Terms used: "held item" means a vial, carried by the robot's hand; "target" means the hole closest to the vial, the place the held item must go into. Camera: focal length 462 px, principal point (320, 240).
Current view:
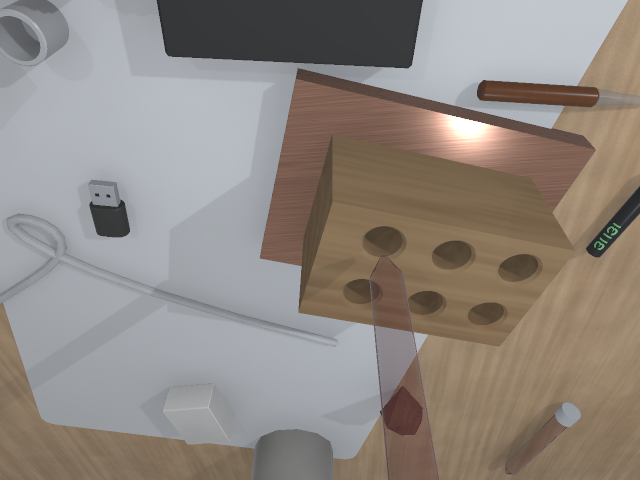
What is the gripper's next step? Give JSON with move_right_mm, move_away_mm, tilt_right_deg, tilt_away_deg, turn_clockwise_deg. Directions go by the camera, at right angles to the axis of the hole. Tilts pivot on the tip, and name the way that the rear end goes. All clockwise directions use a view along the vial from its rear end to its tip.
{"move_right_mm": 0.2, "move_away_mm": 0.3, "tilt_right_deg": 0, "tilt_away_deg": 0, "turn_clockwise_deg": 0}
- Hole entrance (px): (382, 244)
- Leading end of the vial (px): (383, 258)
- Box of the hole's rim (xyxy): [362, 228, 402, 259]
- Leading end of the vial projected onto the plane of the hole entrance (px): (382, 244)
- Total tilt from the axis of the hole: 0.1°
